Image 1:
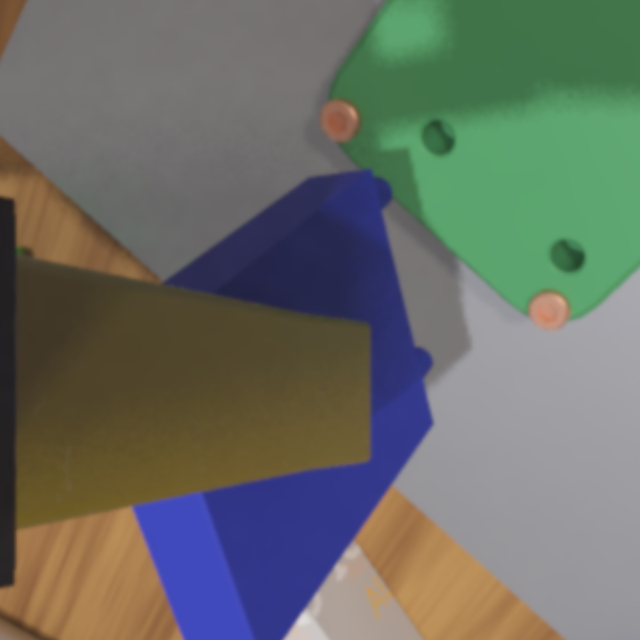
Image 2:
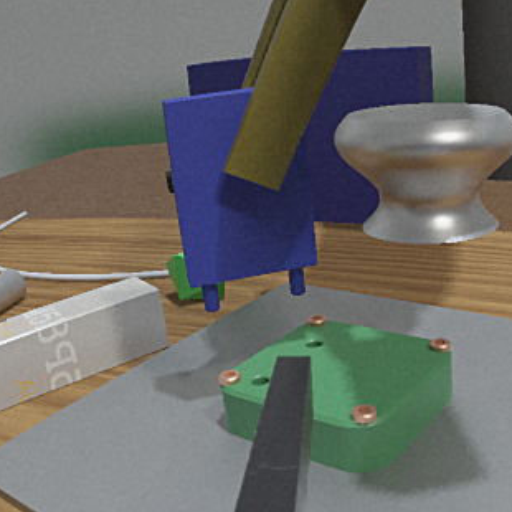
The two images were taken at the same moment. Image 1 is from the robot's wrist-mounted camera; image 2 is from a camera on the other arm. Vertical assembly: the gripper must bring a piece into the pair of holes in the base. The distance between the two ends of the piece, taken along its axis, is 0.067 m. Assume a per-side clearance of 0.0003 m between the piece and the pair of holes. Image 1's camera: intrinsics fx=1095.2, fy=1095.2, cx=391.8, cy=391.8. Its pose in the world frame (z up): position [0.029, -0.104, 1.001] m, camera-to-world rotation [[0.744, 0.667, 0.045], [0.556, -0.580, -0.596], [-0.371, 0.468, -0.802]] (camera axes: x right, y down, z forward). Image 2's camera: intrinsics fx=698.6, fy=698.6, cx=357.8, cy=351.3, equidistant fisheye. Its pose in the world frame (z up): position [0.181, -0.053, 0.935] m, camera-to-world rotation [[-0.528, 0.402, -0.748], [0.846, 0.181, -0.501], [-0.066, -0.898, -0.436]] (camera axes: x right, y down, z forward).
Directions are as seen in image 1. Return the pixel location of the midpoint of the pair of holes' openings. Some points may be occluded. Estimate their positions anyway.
[501, 198]
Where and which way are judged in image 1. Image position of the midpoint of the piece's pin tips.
[400, 277]
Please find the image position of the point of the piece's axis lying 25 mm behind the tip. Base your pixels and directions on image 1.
[333, 347]
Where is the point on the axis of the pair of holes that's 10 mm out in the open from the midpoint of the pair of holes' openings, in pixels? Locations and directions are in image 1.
[482, 219]
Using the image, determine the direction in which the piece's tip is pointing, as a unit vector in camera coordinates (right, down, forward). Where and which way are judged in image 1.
[0.37, -0.47, 0.80]
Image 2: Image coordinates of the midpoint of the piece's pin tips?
[256, 301]
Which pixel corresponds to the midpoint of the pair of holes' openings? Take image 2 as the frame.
[288, 361]
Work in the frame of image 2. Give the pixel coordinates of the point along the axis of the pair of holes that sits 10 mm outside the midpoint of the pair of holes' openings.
[284, 332]
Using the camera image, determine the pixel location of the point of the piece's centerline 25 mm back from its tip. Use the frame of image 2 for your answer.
[246, 226]
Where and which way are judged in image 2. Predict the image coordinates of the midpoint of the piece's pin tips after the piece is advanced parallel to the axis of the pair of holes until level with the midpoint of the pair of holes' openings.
[262, 348]
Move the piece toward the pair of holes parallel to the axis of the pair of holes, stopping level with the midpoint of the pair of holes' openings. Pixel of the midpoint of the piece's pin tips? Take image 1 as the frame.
[436, 239]
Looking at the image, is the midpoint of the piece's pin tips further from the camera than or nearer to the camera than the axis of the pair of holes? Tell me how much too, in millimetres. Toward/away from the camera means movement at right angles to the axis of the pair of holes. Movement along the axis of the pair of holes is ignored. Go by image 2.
11.6 mm further
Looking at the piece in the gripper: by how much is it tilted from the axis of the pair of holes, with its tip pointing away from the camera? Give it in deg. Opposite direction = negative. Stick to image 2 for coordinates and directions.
0
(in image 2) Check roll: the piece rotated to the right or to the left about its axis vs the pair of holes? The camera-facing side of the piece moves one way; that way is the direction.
Left
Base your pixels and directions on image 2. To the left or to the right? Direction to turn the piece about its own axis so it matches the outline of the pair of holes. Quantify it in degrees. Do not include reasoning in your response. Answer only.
39° right
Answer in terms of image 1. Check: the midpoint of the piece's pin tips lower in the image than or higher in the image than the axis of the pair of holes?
Lower
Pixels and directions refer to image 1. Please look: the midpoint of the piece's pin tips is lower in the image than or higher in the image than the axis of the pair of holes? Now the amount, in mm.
8.7 mm lower
